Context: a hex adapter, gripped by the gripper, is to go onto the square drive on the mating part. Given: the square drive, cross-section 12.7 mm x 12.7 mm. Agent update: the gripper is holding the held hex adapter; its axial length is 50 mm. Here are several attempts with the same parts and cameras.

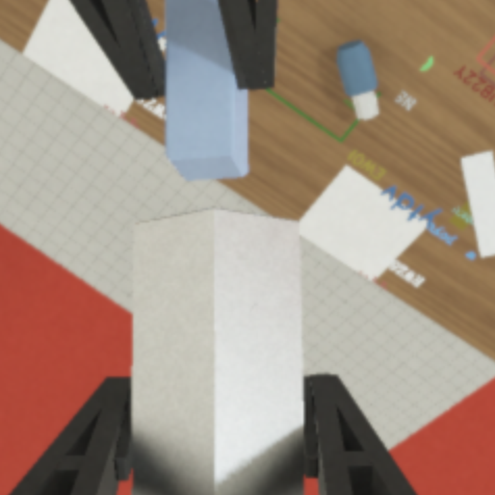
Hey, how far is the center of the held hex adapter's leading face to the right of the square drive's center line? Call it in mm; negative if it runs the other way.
1.9
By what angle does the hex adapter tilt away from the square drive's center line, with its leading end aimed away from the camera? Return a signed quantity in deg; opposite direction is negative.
0
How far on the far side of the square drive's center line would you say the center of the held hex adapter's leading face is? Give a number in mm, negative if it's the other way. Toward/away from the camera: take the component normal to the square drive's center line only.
-13.4
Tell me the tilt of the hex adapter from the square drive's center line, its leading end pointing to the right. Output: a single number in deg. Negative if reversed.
0
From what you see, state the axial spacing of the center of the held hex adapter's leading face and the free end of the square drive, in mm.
16.3

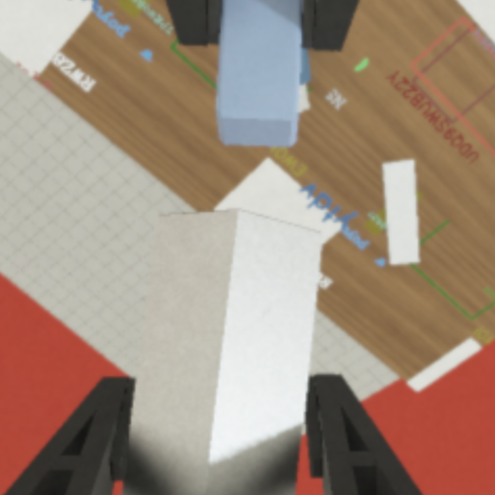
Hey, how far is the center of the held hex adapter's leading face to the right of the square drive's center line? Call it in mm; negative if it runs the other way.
-1.8
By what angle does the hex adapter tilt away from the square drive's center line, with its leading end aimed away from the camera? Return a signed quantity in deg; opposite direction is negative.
0
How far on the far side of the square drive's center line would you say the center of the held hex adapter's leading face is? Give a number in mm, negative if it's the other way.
4.9
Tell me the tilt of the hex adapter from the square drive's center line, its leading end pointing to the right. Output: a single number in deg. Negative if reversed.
4
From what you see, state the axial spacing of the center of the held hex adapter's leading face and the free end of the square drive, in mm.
15.7

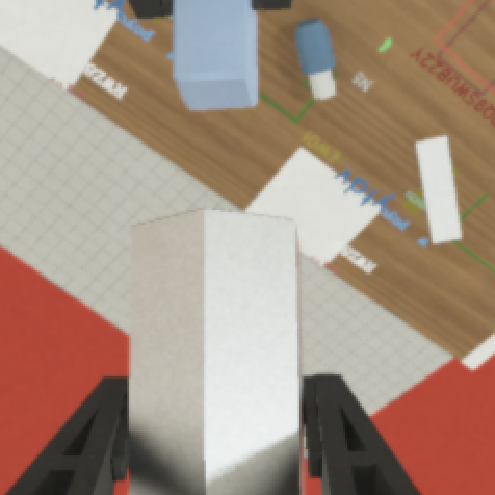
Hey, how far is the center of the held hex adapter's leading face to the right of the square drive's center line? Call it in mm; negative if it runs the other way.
0.1
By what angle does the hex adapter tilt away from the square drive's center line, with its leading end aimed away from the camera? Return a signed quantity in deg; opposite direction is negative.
0
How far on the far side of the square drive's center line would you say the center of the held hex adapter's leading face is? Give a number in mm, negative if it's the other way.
0.1
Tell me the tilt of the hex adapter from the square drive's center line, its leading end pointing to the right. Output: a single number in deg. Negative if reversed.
0
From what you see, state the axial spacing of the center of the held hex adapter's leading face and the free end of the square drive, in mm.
24.0

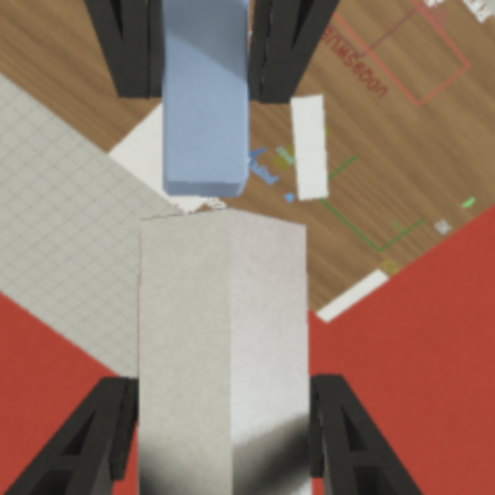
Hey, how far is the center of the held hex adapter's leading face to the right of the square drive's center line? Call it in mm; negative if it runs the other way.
2.5
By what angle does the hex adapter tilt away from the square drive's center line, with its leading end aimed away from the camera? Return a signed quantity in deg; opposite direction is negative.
7
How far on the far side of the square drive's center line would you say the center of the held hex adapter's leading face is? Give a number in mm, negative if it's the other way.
7.8
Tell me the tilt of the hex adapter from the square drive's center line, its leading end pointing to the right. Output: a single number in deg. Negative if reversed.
0
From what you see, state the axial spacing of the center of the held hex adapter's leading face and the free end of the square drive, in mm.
5.7

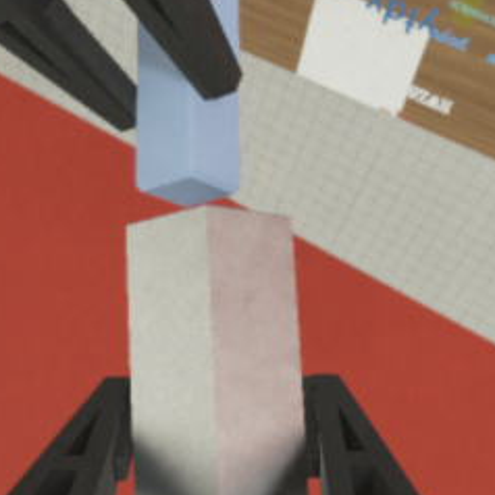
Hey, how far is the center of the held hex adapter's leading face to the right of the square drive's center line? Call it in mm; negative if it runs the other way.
3.8
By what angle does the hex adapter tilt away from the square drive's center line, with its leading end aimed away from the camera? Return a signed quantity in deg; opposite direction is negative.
2
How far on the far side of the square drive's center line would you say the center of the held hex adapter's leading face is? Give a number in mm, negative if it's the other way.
-0.5
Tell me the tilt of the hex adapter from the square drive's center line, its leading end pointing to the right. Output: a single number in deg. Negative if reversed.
-2
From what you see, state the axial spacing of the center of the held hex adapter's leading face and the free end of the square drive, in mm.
7.3
